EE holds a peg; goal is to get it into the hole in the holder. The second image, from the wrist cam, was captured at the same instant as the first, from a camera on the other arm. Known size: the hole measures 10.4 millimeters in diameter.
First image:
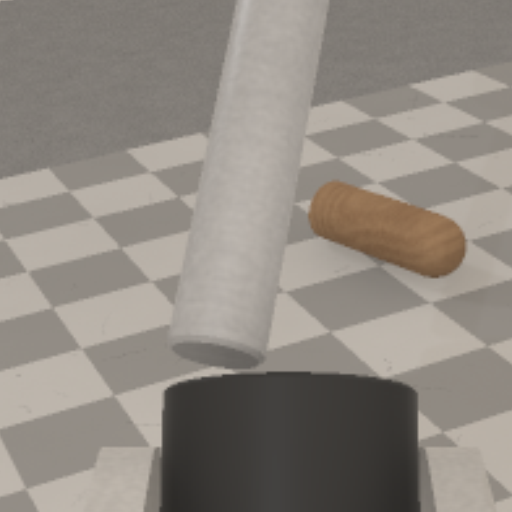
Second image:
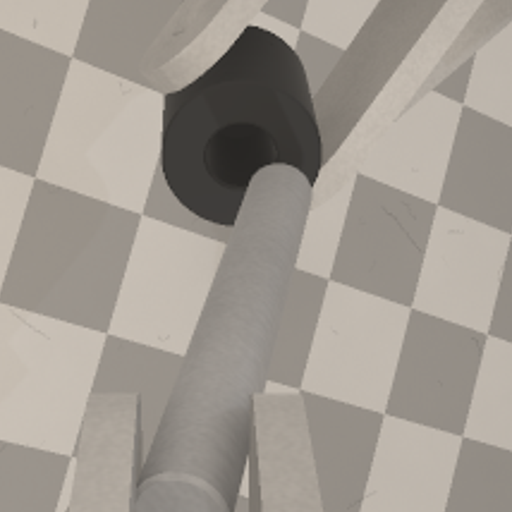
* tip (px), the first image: [215, 355]
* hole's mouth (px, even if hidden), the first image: [290, 391]
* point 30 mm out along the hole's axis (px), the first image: [290, 96]
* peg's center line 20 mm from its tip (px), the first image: [251, 165]
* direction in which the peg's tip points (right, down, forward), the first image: [-0.16, 0.91, -0.37]
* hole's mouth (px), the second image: [241, 156]
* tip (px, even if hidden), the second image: [280, 192]
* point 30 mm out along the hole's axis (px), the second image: [249, 252]
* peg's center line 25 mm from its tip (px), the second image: [257, 265]
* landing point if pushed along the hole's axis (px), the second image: [279, 183]
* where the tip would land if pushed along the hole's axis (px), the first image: [214, 389]

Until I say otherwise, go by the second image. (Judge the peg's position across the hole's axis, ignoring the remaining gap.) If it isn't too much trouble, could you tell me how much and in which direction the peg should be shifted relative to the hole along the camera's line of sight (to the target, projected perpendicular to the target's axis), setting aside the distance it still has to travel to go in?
5.1 mm toward the camera

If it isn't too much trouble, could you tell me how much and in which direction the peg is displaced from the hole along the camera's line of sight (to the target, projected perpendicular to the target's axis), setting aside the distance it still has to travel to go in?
5.1 mm away from the camera

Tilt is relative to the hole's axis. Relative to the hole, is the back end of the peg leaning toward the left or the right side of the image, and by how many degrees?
Toward the left side, 10 degrees

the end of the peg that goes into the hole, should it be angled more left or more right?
left

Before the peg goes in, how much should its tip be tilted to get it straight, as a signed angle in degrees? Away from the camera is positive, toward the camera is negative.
-4°

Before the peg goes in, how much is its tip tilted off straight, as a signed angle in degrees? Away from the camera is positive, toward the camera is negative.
+4°

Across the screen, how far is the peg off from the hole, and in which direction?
5.2 mm to the right

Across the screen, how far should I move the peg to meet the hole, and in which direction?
5.2 mm to the left
